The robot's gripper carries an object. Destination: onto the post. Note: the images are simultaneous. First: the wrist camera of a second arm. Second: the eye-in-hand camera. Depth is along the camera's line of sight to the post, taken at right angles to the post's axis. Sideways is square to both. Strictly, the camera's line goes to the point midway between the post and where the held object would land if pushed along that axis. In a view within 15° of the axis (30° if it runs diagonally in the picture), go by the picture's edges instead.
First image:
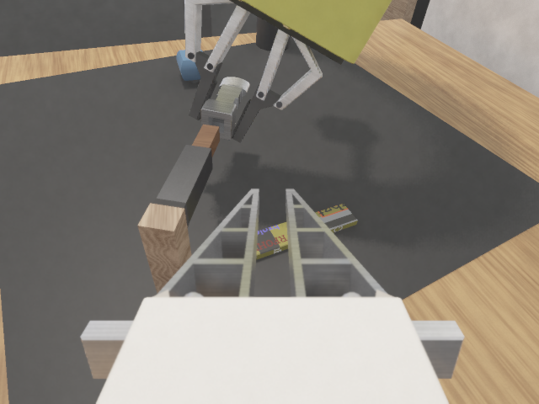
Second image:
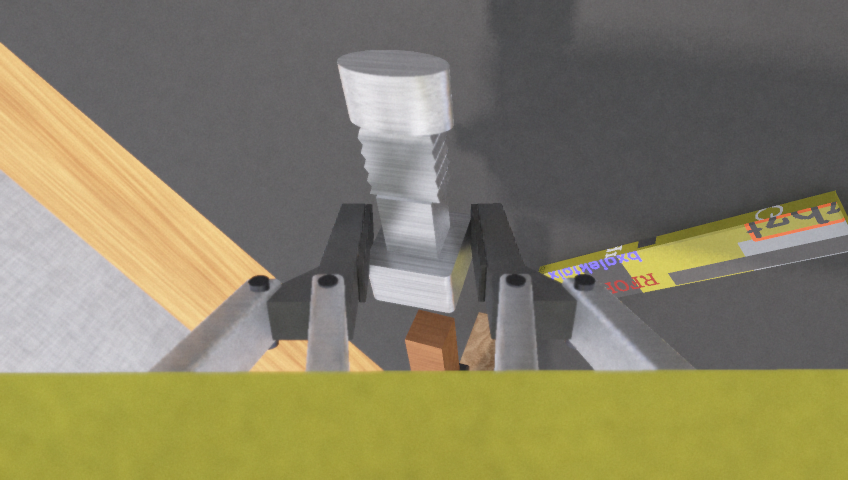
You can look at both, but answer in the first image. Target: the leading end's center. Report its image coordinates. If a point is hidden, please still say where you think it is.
(216, 125)
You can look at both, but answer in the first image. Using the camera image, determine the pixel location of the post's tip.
(211, 132)
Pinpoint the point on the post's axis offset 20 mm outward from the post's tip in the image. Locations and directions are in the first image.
(218, 117)
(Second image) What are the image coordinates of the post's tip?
(429, 328)
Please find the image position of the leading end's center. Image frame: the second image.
(424, 274)
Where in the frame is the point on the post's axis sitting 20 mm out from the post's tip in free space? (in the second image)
(423, 285)
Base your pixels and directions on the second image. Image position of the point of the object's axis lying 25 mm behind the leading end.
(414, 211)
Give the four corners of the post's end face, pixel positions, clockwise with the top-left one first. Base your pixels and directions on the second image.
(418, 309), (454, 317), (441, 348), (404, 339)
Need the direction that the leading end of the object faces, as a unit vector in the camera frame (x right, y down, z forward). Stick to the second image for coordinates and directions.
[0.10, 0.69, 0.72]
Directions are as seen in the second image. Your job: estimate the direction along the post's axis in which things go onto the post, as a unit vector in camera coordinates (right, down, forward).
[0.10, 0.69, 0.71]
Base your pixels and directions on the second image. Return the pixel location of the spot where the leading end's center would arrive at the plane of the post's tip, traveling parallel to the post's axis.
(430, 313)
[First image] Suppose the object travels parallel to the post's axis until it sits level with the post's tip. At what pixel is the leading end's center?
(209, 138)
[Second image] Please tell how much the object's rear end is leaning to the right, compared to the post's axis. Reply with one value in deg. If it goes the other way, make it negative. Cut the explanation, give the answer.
0
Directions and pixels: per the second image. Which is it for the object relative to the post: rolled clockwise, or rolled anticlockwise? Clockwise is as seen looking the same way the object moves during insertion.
Anticlockwise
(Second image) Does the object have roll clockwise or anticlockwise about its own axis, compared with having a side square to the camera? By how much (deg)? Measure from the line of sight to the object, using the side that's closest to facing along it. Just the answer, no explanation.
24° clockwise
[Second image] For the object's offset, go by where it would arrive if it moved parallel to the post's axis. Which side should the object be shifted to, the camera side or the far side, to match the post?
The camera side, 6 mm.
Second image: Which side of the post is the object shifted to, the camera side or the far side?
The far side, 6 mm.
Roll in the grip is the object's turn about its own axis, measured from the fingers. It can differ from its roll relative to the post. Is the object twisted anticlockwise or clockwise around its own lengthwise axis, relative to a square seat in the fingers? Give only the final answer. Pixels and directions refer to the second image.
Clockwise
